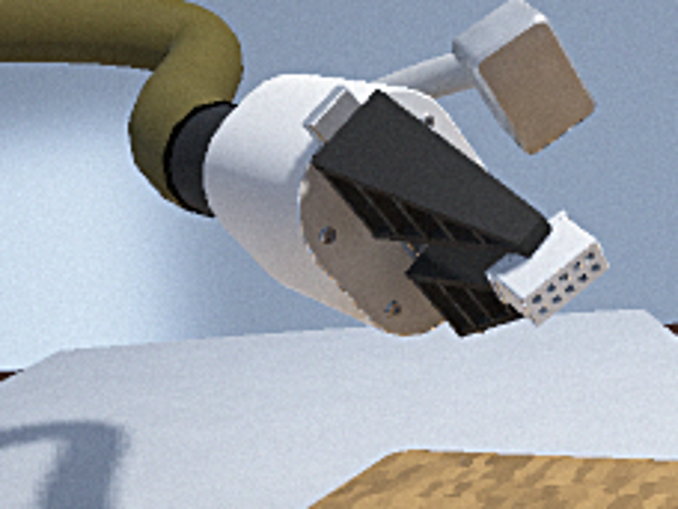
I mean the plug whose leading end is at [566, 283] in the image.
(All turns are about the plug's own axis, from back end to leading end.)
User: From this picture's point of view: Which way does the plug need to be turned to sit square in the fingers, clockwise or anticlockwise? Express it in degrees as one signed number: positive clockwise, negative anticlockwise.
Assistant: -5
